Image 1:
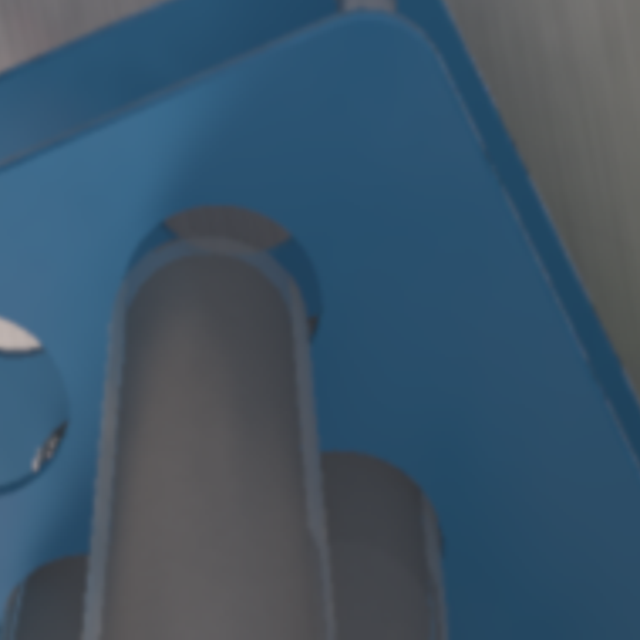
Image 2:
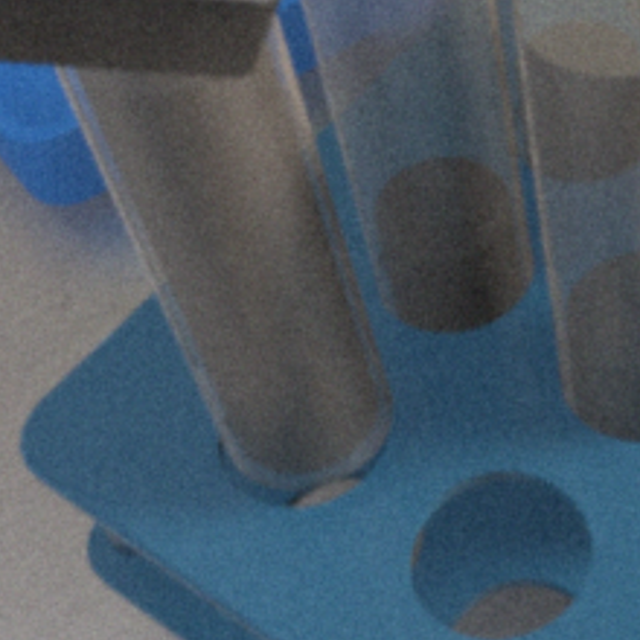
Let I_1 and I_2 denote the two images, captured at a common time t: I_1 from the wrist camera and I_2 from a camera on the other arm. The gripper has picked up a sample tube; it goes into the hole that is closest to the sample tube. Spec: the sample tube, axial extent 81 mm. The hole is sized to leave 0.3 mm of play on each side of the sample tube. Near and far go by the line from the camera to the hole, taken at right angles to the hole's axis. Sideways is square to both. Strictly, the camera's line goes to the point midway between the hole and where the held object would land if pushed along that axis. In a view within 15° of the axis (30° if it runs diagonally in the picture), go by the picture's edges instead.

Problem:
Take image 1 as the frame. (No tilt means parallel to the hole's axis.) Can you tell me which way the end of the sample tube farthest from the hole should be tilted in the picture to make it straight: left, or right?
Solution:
Left
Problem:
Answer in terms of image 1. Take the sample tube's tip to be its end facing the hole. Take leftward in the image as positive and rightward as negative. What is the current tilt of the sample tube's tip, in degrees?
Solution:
3°
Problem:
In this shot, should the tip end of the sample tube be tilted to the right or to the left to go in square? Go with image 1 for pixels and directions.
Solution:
It should be tilted to the right.
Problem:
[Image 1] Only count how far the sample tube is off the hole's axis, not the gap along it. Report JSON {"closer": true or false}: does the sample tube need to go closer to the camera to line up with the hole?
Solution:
{"closer": true}
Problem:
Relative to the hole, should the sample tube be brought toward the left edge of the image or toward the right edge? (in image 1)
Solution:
It should be brought toward the right edge.
